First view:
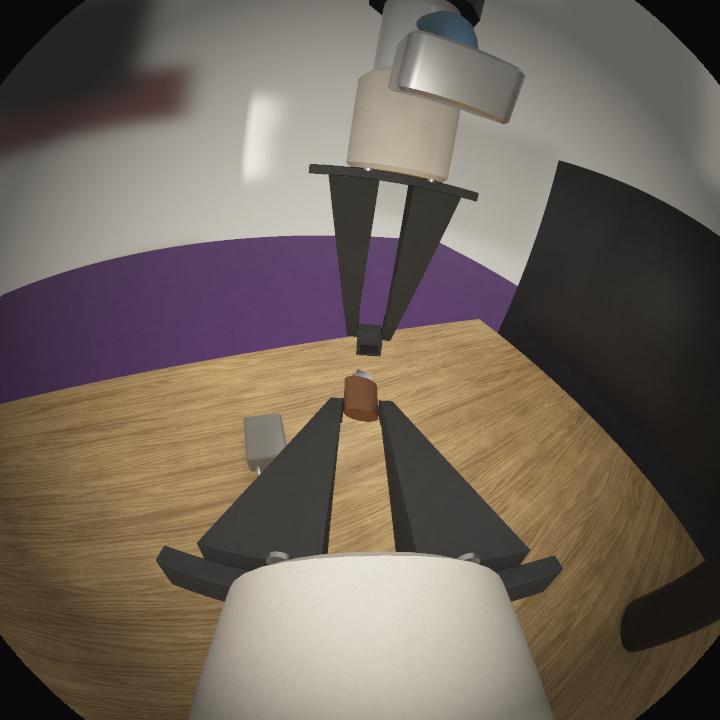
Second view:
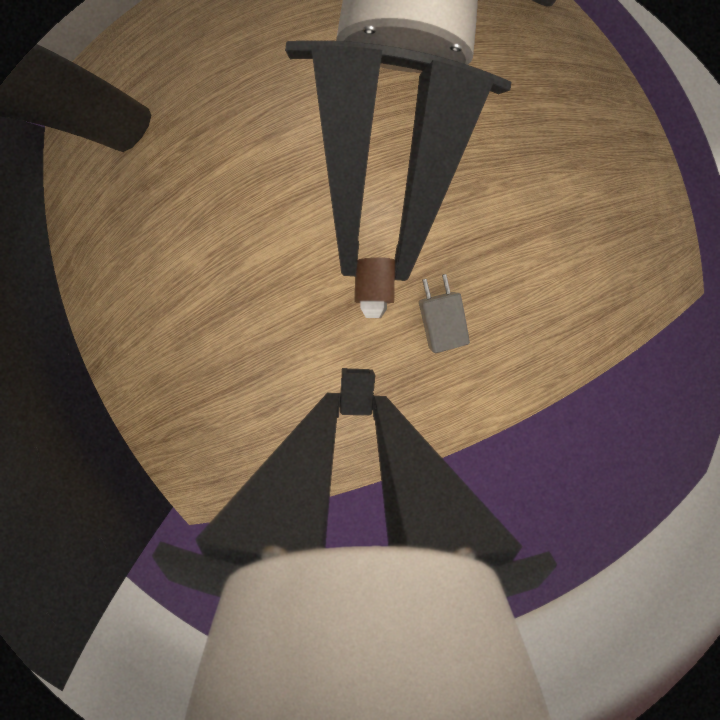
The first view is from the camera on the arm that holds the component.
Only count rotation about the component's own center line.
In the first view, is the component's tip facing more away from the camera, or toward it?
Away
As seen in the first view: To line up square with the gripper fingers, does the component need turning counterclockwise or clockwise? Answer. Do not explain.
Counterclockwise
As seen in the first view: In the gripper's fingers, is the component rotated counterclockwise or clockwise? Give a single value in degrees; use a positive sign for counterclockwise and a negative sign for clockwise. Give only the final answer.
-25
